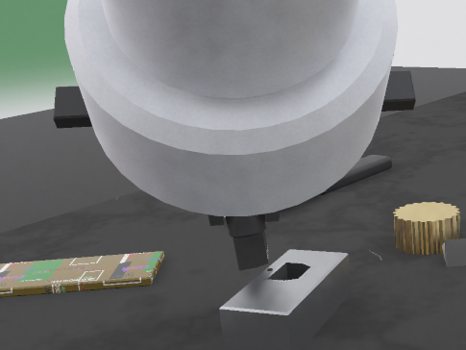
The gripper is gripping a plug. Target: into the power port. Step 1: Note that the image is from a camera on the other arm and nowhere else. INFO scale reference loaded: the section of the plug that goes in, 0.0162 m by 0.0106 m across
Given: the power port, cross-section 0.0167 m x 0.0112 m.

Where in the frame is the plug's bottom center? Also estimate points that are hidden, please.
[254, 261]

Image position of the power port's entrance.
[290, 271]

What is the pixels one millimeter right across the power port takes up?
2.8

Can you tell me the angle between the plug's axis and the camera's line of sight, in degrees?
72.9°

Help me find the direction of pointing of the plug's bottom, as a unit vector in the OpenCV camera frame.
[0.17, 0.97, 0.17]

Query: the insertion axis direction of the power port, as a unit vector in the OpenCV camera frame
[0.08, 0.98, 0.21]

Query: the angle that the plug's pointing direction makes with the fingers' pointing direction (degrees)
50.8°

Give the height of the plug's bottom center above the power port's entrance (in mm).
2.7 mm

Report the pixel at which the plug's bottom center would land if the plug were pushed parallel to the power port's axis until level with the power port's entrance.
[255, 268]

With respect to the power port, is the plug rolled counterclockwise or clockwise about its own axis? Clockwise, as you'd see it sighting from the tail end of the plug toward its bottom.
Counterclockwise

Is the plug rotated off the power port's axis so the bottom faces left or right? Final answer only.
Right

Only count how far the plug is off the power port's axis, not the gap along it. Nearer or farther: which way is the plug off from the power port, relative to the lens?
Farther

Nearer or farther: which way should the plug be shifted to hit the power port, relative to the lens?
Nearer
